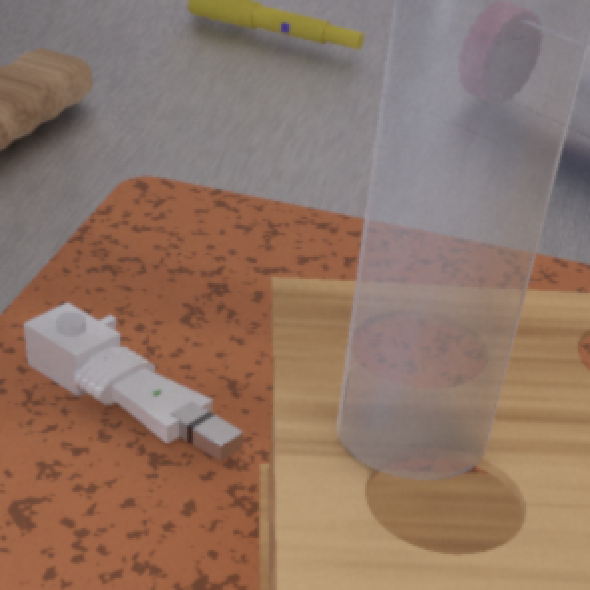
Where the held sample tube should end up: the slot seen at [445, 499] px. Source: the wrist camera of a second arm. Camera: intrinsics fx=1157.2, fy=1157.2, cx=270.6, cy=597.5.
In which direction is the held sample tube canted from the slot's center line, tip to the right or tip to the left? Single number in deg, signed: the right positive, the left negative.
0
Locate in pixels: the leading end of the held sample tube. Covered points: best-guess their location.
(411, 437)
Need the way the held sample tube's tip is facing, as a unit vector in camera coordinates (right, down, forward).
[-0.07, 0.71, 0.70]
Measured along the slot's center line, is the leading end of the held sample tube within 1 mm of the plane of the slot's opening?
Yes
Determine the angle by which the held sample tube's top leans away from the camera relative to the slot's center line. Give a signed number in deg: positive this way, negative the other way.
+1
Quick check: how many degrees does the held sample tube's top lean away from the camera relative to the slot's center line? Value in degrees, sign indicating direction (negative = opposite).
+1
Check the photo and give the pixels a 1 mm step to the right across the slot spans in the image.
6.0
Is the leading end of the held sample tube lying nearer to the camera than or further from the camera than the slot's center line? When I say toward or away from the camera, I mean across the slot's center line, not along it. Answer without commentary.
Further
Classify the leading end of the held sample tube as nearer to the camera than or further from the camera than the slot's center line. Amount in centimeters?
1.40 cm further
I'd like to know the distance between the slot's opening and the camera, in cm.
19.6 cm
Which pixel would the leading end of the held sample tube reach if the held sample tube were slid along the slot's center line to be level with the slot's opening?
(410, 440)
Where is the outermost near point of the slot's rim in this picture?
(436, 552)
